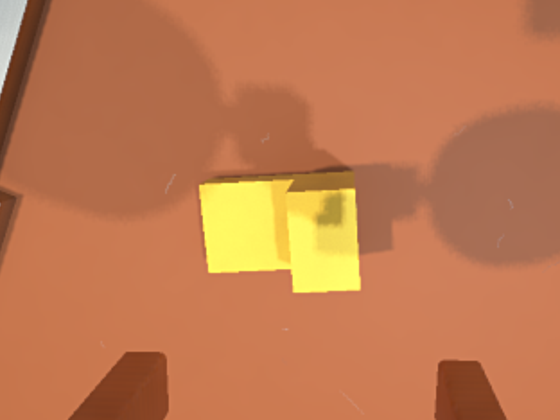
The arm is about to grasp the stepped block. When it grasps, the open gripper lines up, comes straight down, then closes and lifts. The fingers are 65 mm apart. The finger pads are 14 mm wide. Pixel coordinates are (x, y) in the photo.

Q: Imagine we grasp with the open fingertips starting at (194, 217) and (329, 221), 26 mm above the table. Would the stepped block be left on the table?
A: Yes.
